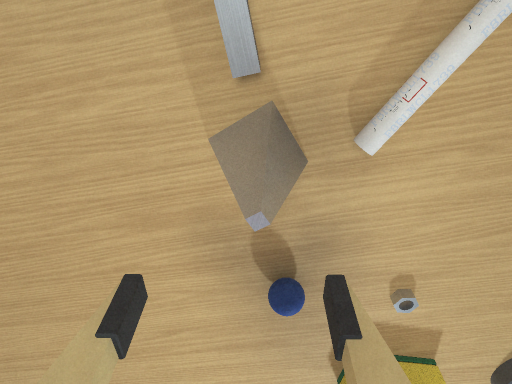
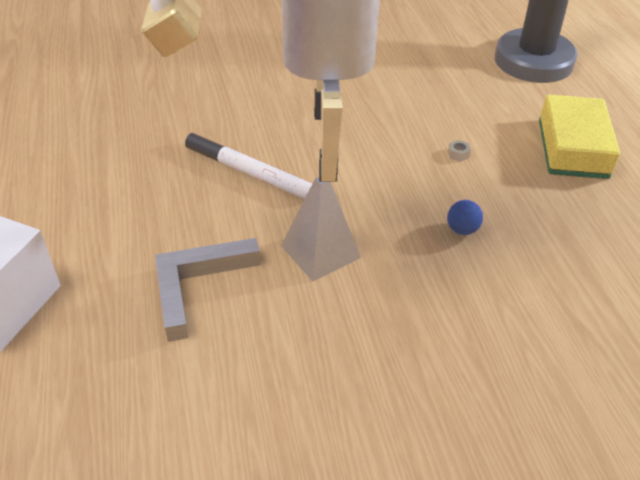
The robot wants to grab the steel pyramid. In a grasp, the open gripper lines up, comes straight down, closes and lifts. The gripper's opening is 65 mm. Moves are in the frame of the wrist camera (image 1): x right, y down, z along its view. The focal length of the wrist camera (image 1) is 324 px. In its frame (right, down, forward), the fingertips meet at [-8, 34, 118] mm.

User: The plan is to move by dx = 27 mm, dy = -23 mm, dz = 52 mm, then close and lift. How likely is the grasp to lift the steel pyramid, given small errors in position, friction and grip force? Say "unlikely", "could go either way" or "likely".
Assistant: unlikely

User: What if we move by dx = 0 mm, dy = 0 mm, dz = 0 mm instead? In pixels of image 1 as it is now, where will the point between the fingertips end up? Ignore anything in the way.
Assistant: [235, 285]

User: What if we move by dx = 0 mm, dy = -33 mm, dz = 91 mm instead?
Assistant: [243, 194]

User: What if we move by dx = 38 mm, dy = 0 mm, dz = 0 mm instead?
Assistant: [337, 285]
